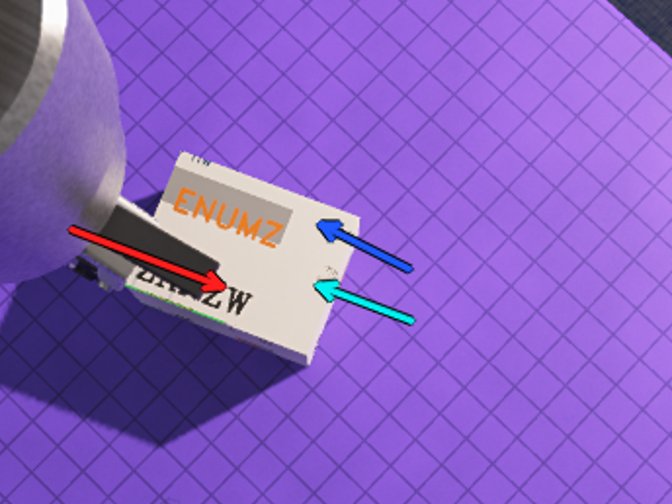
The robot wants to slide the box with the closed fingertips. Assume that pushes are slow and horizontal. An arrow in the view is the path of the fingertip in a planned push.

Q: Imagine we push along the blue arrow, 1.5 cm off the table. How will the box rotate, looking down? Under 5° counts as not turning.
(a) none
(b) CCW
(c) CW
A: b
